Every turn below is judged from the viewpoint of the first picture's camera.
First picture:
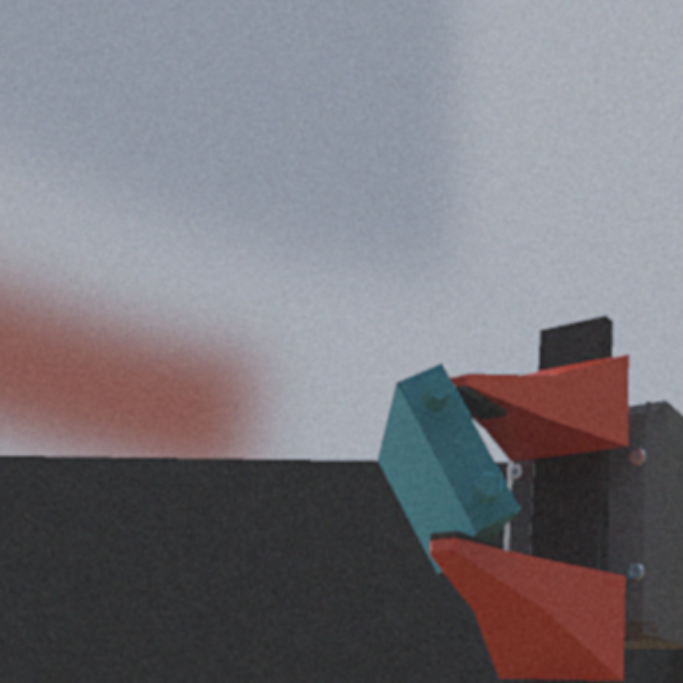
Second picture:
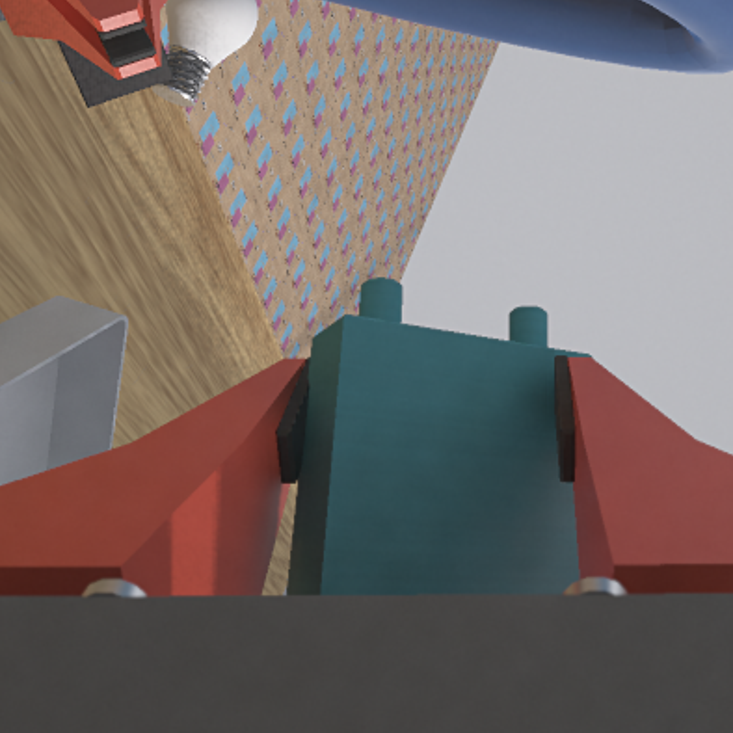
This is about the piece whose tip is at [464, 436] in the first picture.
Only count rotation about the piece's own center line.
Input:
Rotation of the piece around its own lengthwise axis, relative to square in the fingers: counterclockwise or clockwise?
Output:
Counterclockwise
